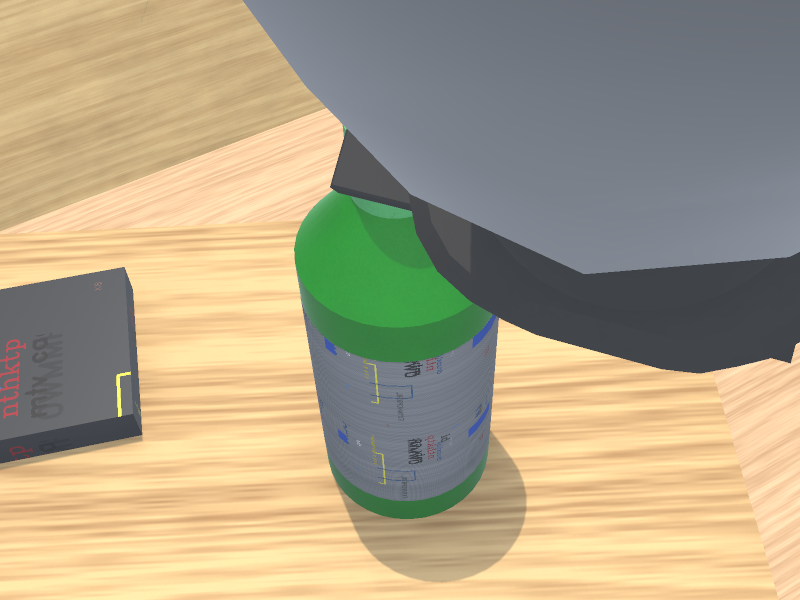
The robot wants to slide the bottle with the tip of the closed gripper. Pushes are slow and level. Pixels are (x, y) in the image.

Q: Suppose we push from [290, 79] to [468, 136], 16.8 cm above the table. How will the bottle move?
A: It starts to tip over.
